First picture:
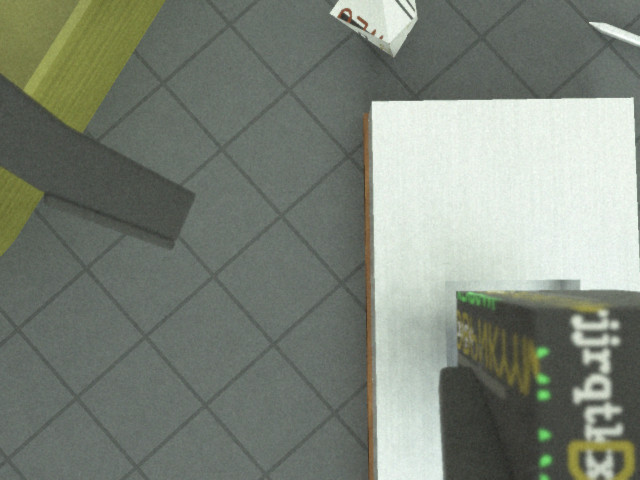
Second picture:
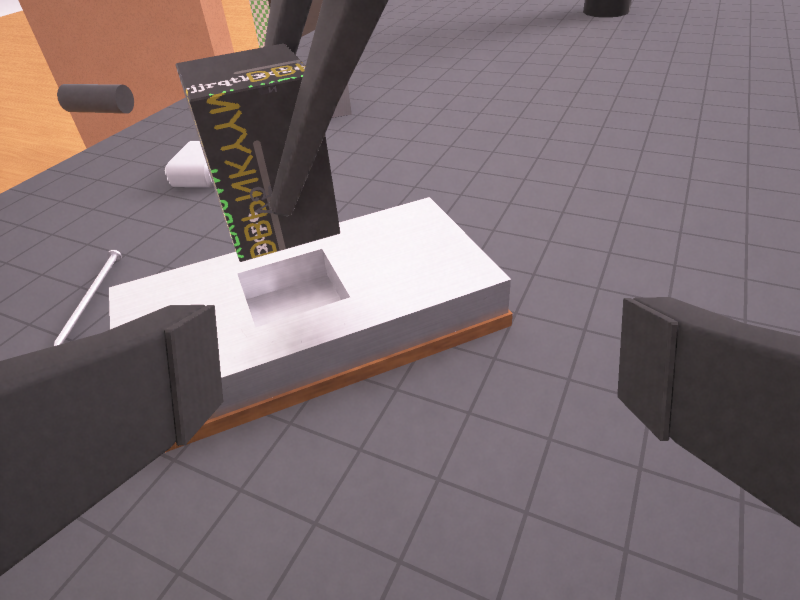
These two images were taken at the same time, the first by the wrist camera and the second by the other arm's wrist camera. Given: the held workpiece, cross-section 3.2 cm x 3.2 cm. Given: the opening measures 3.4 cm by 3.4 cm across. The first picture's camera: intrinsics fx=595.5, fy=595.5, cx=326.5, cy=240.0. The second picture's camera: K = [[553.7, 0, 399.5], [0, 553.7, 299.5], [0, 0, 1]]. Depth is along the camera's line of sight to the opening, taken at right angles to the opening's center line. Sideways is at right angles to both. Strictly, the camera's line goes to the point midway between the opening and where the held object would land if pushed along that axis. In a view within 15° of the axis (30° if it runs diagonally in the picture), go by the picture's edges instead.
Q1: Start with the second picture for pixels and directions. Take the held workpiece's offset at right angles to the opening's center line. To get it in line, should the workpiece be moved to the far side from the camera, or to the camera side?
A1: To the far side from the camera, 4.2 mm.

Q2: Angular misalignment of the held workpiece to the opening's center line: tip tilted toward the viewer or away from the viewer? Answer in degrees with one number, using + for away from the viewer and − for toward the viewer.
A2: +1

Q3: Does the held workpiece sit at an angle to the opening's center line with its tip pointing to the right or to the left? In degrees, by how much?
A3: 0°

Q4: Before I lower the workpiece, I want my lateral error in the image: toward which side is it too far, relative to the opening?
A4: The right.

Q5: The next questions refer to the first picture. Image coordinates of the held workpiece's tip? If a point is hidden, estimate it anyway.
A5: x=536, y=369

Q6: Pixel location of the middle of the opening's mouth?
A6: x=514, y=348

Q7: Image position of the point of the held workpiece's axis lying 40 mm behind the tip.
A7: x=633, y=420

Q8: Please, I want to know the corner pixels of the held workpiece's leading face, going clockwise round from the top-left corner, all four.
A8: x=457, y=293, x=612, y=291, x=617, y=447, x=461, y=447

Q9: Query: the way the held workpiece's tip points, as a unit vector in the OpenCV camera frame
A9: [0.03, 0.04, 1.00]

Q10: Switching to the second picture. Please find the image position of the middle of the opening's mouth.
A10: x=291, y=284

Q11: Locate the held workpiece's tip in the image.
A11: x=279, y=223

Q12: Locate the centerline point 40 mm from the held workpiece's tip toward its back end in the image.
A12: x=250, y=102

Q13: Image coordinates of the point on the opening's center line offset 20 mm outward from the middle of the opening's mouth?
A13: x=280, y=239

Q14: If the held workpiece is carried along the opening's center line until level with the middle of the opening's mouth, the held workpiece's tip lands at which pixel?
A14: x=295, y=291

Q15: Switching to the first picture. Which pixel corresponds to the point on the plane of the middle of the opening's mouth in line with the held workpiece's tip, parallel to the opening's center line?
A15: x=497, y=349
